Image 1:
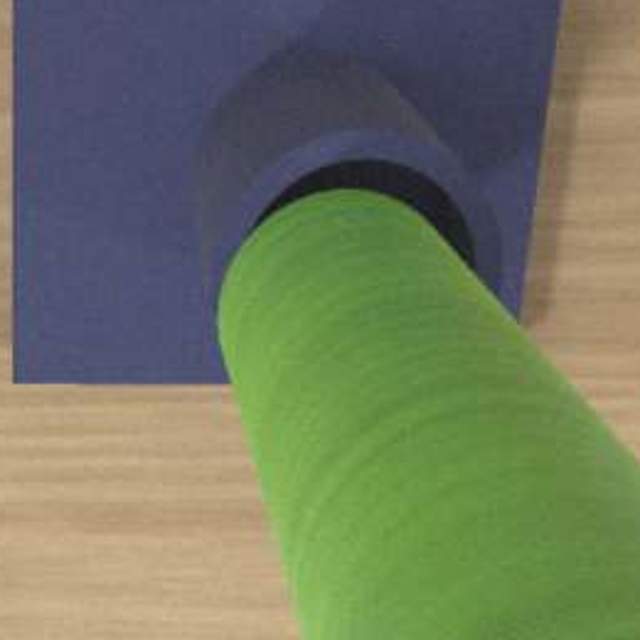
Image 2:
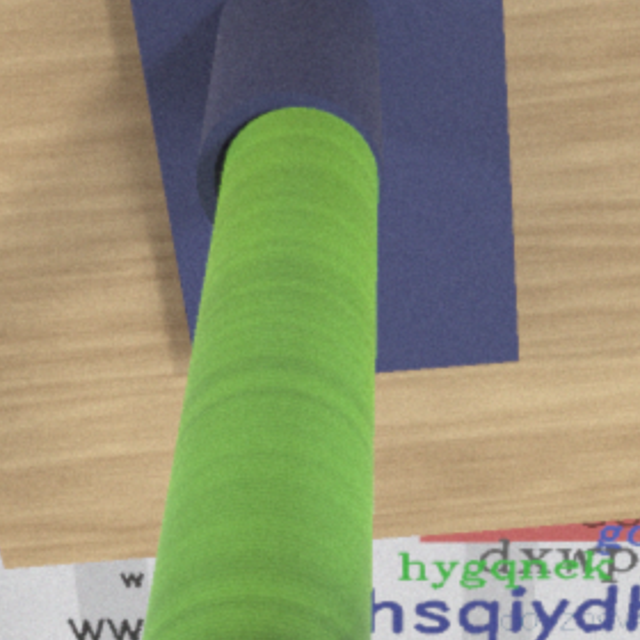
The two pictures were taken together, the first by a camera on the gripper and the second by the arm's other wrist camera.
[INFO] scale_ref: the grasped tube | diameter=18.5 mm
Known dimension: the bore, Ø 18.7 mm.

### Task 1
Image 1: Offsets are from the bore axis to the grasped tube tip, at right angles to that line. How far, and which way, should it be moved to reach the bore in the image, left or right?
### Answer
1.5 mm right
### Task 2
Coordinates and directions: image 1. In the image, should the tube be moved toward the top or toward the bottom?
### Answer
Top
